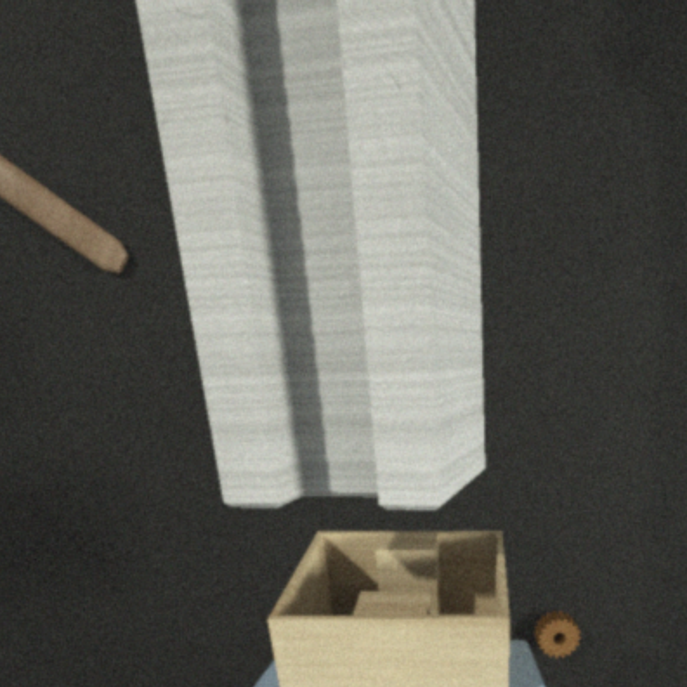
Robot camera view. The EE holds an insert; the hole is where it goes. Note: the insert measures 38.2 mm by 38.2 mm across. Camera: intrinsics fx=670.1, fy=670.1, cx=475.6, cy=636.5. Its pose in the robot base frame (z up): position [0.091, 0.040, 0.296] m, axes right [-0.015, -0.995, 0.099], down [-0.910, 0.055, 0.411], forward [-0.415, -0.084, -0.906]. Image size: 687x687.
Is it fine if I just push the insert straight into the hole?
Not yet. Swing the insert's back end 7° towards the camera, pivoting on its tip. Turn it 11° counterclockwise, as seen from its back end. Shift the insert 5 mm right and 6 mm away from the camera. Then slide it straight in.

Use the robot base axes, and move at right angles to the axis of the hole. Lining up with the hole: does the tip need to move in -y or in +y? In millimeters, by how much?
-y, 5 mm

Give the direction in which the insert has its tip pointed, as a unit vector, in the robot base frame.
[-1.00, -0.01, 0.03]

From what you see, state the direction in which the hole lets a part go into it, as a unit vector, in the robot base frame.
[-1.00, 0.00, -0.09]

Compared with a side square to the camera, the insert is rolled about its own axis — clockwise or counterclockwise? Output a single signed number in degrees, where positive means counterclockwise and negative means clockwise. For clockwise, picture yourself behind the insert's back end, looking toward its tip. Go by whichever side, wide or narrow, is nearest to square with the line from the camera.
-21
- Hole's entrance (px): (400, 569)
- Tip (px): (368, 488)
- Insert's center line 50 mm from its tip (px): (340, 179)
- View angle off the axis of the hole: 66°
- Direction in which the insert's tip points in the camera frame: [0.03, 0.92, 0.39]
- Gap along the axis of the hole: 20 mm
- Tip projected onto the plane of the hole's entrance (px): (376, 582)
